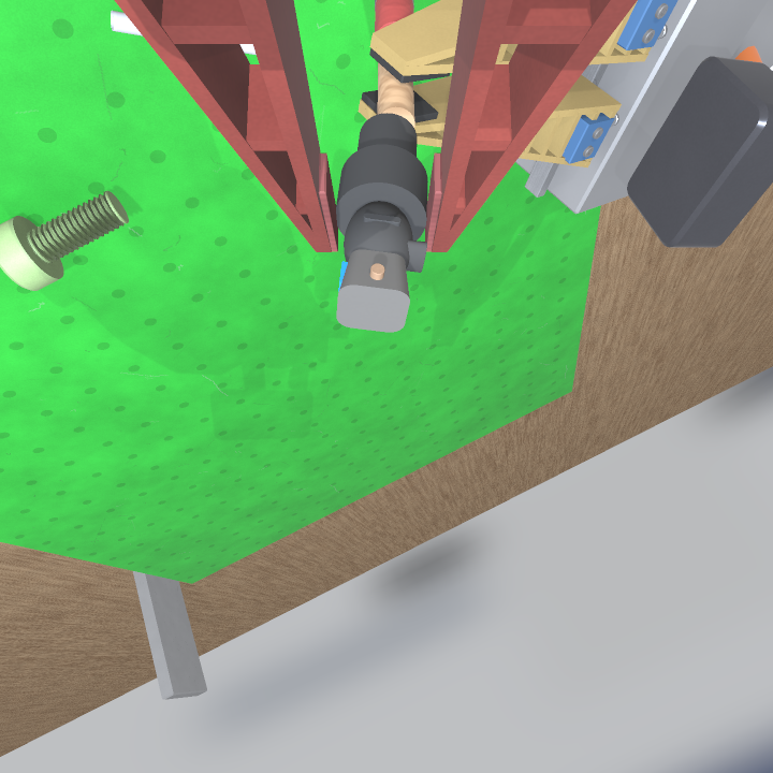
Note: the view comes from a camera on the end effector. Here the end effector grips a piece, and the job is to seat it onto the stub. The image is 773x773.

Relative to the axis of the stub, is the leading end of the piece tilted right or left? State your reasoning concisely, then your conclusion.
Leading end at (388, 138)
50 mm back along its center line: (375, 277)
If it were straight, that would be at (388, 272)
The difference has a component of 13.5 px left
At about 4.38 px/mm, that's 13.5 / 4.38 = 3.1 mm
Its tail end leans asin(3.1 / 50) = 4° that way, so its leading end points right
So: Right
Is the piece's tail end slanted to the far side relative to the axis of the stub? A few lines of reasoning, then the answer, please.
If it were straight, the piece would be seen about 34° from end-on
It's seen about 36° from end-on
Its tail end leans 36 - 34 = 2° to the far side, so its leading end points to the near side
So: Yes
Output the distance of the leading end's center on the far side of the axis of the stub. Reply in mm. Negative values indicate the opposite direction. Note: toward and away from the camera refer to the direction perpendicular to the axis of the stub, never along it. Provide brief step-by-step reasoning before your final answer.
Leading end at (388, 138), stub at (396, 124)
Gap along the axis ≈ 13.5 mm
Pushed straight on, it lands at (388, 109)
Its miss has a component of 15.1 px to the near side
Scale that way ≈ 3.2 px/mm
Offset = 15.1 / 3.2 = 4.7 mm
So: -4.7
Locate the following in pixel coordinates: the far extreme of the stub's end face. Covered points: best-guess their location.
(396, 141)
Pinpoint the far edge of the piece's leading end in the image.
(388, 162)
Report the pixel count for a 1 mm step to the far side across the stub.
3.1
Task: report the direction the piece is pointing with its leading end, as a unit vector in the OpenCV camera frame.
[0.06, -0.85, 0.52]
